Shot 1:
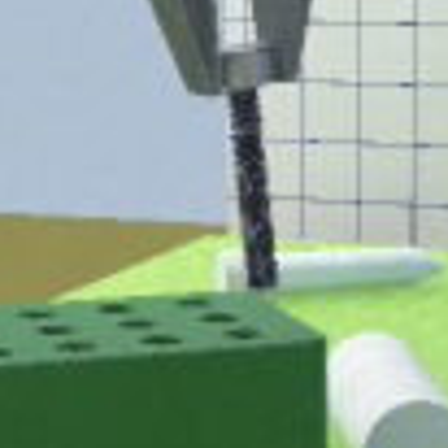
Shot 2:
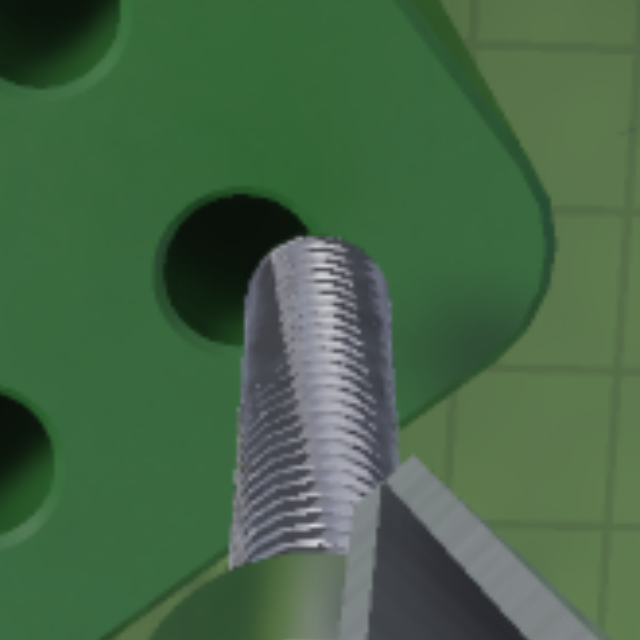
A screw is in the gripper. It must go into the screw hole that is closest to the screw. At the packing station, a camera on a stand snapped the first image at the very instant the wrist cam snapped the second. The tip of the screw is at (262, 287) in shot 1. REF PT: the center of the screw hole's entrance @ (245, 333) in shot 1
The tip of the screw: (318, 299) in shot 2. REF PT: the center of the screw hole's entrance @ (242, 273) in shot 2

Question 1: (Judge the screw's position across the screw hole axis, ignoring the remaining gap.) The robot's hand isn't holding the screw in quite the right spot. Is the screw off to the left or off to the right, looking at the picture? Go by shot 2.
It's off to the right.
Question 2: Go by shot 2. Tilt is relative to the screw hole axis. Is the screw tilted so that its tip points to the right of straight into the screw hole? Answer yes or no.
yes
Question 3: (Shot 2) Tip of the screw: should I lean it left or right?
Left.
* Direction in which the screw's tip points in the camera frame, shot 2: [0.01, -0.25, 0.97]
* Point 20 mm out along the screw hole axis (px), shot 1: (244, 245)
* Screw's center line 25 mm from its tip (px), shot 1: (251, 177)
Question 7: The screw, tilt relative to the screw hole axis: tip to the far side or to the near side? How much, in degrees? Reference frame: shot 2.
4 degrees to the near side
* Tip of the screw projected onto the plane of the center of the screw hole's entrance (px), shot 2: (306, 245)
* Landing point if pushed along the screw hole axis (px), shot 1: (263, 333)
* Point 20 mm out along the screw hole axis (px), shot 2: (259, 384)
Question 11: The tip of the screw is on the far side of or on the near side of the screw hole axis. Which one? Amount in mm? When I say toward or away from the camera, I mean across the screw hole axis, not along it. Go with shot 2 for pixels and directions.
0.9 mm to the near side
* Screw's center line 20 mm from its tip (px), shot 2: (317, 452)
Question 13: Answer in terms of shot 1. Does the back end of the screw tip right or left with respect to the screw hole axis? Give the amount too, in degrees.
5 degrees left
